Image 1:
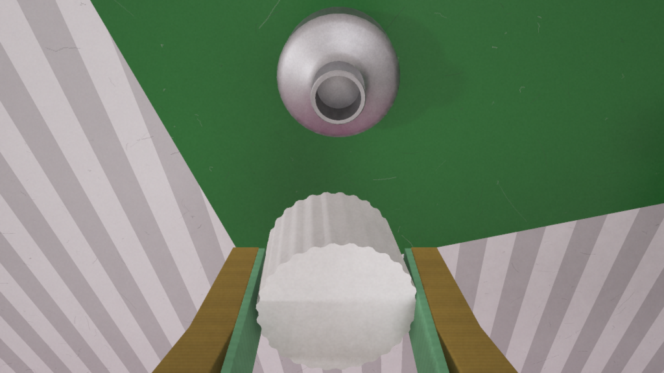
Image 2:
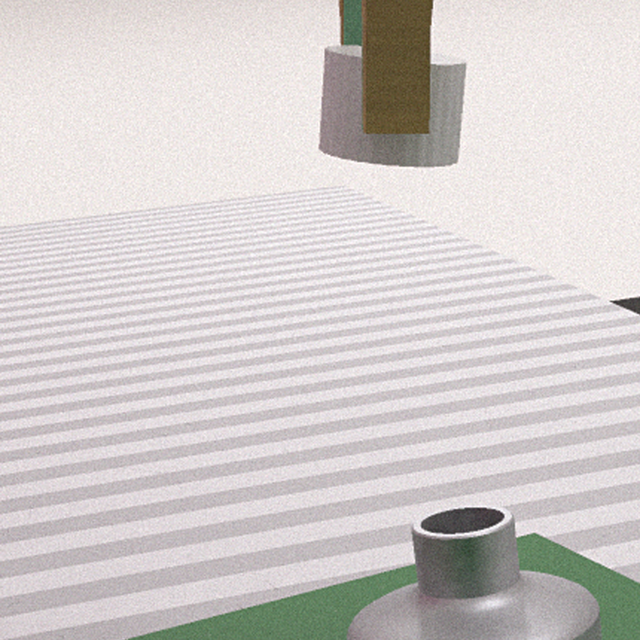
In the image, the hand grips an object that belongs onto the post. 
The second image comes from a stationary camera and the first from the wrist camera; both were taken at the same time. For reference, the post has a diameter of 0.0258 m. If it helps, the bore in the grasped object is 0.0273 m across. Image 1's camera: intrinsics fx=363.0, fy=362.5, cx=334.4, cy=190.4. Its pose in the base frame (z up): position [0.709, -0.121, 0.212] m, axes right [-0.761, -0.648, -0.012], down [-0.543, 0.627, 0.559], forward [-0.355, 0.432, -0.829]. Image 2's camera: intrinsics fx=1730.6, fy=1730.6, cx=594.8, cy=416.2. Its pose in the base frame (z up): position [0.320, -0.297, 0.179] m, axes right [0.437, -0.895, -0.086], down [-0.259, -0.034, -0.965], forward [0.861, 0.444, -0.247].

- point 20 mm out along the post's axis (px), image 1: (337, 115)
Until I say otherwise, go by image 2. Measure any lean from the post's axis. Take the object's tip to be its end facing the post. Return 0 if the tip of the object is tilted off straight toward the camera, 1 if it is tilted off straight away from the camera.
1
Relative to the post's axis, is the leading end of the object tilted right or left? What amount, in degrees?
11° left
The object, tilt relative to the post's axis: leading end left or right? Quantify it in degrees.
11° left
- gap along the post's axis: 92 mm
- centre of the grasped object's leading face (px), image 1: (330, 249)
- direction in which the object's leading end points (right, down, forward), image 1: [-0.07, -0.40, 0.91]
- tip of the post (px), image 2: (462, 520)
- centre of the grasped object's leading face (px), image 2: (388, 154)
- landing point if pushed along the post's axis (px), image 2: (431, 523)
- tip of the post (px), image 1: (338, 98)
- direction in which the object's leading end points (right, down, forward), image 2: [-0.11, 0.95, 0.28]
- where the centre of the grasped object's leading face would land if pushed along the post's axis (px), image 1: (335, 114)
